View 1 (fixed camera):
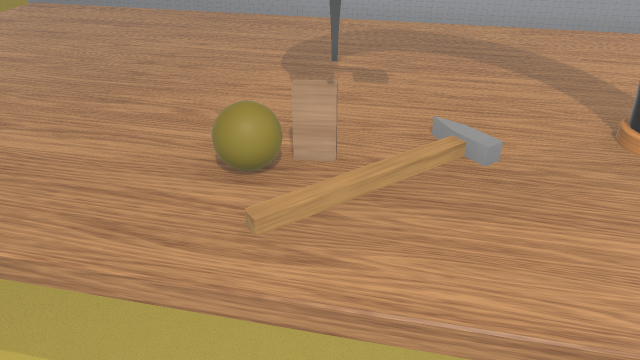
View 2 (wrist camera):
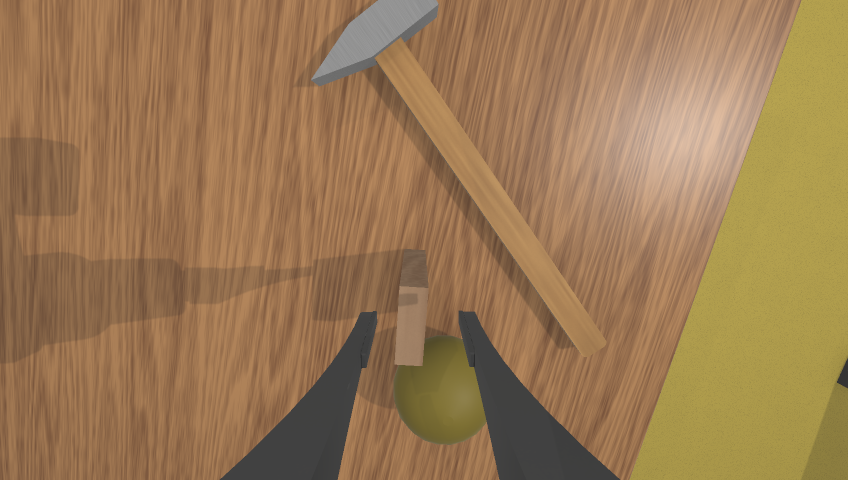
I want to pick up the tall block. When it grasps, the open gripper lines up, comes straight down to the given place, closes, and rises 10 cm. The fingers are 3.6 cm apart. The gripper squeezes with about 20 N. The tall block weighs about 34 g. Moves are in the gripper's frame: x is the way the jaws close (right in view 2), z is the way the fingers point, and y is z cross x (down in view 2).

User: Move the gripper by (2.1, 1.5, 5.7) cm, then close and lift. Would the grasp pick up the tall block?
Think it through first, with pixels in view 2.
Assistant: Open fingertips: (423, 301) and (483, 300)
Their height above the table: 5.7 cm
Way in: a finger hits the tall block at (421, 323).
Answer: No.

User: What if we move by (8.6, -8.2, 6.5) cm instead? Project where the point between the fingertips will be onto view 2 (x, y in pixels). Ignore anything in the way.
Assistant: (569, 133)

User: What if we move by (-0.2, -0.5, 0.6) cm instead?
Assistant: (413, 300)
